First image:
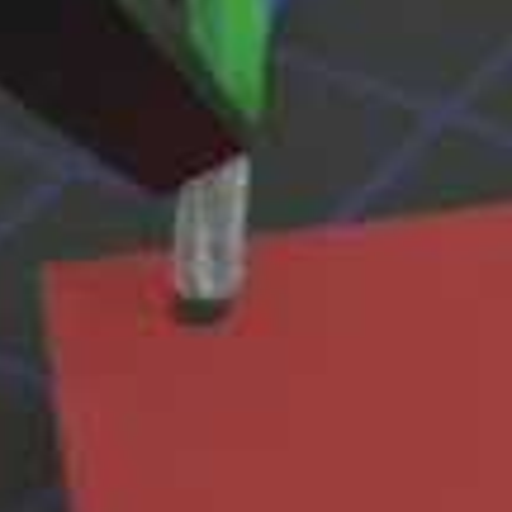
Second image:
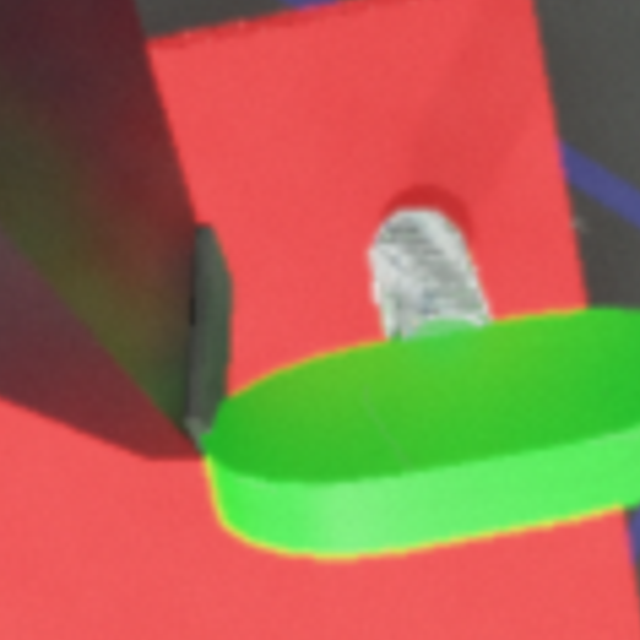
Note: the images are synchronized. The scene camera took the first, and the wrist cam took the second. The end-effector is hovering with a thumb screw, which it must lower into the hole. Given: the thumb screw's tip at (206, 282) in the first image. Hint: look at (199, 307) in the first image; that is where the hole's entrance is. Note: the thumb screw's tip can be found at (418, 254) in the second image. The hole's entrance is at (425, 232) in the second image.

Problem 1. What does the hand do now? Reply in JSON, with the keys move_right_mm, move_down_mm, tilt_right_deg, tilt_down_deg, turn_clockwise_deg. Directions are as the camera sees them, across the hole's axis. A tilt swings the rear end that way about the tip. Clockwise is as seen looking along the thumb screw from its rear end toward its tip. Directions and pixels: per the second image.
{"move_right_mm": 0.7, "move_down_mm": -1.3, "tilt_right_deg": -6, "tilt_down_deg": -5, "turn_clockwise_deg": 0}
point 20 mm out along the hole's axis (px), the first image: (194, 206)
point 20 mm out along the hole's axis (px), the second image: (420, 272)
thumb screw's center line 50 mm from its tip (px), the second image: (468, 437)
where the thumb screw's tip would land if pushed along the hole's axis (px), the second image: (419, 244)
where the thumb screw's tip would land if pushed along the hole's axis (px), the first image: (208, 309)

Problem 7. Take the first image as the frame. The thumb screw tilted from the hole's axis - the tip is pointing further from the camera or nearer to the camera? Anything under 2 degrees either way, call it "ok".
nearer

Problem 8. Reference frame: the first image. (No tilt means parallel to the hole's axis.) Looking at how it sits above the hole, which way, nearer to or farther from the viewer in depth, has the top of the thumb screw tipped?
Away from the viewer
